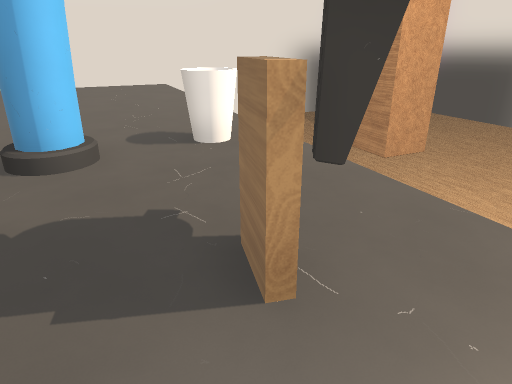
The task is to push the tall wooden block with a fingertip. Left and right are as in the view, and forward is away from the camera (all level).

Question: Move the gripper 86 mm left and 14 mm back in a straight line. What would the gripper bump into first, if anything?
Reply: The tall wooden block
